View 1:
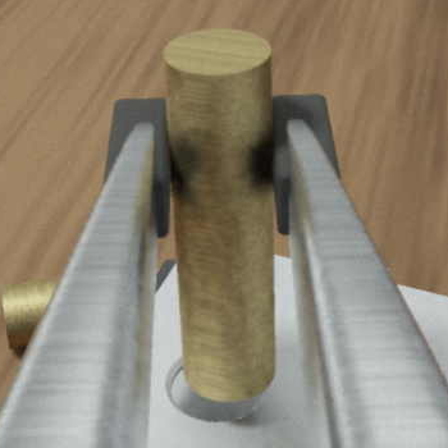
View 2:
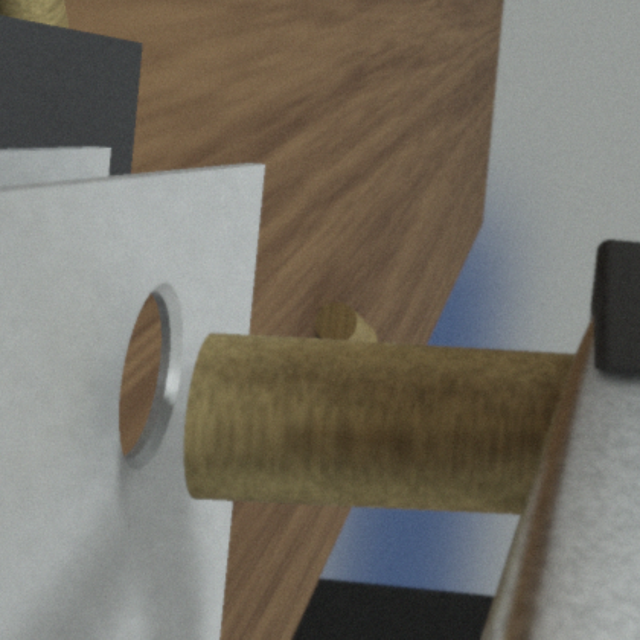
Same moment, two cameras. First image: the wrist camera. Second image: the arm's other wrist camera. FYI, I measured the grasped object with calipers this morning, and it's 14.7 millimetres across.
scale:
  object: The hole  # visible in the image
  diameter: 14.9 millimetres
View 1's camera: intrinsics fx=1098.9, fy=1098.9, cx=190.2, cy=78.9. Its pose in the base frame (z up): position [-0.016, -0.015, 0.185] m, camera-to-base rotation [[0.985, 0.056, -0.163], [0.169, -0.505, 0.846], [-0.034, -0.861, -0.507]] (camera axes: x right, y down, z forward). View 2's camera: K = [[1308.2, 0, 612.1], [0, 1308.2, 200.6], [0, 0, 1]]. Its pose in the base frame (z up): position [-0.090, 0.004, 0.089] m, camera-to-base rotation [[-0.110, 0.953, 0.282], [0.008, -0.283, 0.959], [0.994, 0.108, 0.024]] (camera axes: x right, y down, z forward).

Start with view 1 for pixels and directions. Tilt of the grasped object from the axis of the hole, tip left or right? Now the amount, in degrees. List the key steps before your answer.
Tip at (229, 368)
50 mm back along its center line: (218, 87)
If it were straight, that would be at (223, 99)
The difference has a component of 4.5 px left
At about 7.33 px/mm, that's 4.5 / 7.33 = 0.6 mm
Its tail end leans asin(0.6 / 50) = 1° that way, so its tip points right
Answer: 1° right
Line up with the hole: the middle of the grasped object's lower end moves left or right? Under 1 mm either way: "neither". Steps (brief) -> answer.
Tip at (229, 368), hole at (216, 382)
Gap along the axis ≈ 5.2 mm
Pushed straight in, it lands at (230, 392)
Its miss has a component of 13.1 px right
Scale that way ≈ 6.2 px/mm
Offset = 13.1 / 6.2 = 2.1 mm
Answer: Left
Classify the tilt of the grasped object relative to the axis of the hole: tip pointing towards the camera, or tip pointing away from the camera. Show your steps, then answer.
If it were straight, the grasped object would be seen about 45° from end-on
It's seen about 49° from end-on
Its tail end leans 49 - 45 = 4° away from the camera, so its tip points towards the camera
Answer: Towards
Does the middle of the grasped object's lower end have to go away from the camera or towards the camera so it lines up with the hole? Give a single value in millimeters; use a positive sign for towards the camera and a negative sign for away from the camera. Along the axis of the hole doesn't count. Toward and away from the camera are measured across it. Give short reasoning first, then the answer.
View 1: tip at (229, 368), hole at (216, 382)
View 2: tip at (204, 415), hole at (153, 375)
Let g be the gap along the axis, d the offset away from view 1's camera, and s the offset to the right in view 1
s ≈ 2.1 mm
In view 1 it looks 2.0 mm out along the axis: 0.7 g + 0.72 d - 0.01 s = 2.0
In view 2 it looks 4.8 mm out along the axis: 0.96 g + 0.24 d + 0.17 s = 4.8
Solving: g = 5.2 mm, d = -2.2 mm
Answer: -2.2
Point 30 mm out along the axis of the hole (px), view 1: (212, 236)
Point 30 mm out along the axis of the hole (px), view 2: (486, 410)
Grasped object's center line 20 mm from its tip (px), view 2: (430, 427)
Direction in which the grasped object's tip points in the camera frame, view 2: [-0.99, -0.07, -0.08]
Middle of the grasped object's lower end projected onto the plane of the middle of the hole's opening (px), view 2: (145, 409)
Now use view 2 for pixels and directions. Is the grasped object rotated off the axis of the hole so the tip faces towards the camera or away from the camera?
Towards
